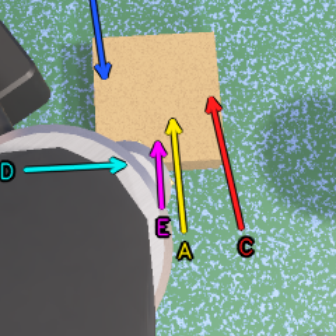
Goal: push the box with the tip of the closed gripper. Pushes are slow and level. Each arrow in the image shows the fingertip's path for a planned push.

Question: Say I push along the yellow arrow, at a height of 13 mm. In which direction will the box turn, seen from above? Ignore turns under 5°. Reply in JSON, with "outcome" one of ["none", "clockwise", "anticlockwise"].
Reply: {"outcome": "anticlockwise"}
